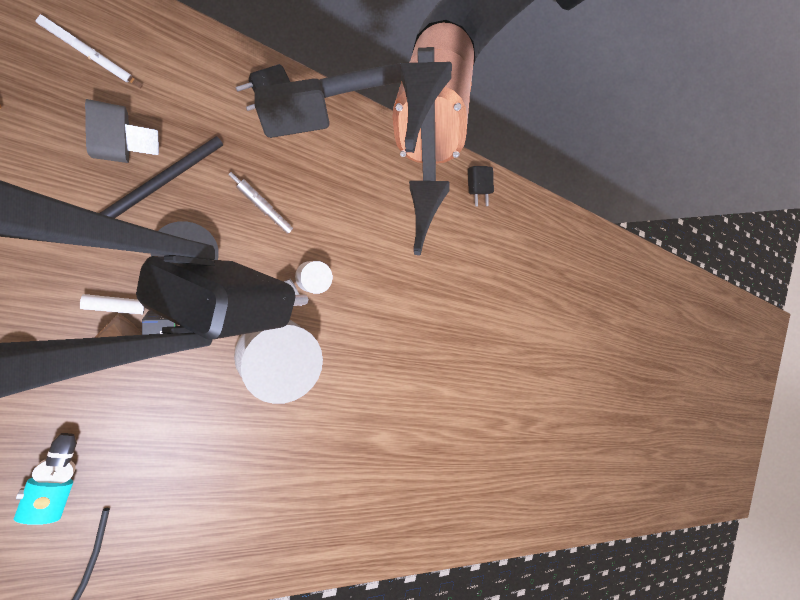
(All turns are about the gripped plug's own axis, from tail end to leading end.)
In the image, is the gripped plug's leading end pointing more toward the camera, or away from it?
away
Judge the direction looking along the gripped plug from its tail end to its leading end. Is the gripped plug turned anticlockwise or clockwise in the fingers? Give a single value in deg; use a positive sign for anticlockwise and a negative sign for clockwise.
-18
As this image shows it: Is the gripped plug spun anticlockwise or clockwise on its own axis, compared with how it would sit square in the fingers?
clockwise
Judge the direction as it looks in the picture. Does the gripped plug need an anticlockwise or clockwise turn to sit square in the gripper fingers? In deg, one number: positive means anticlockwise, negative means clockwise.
18
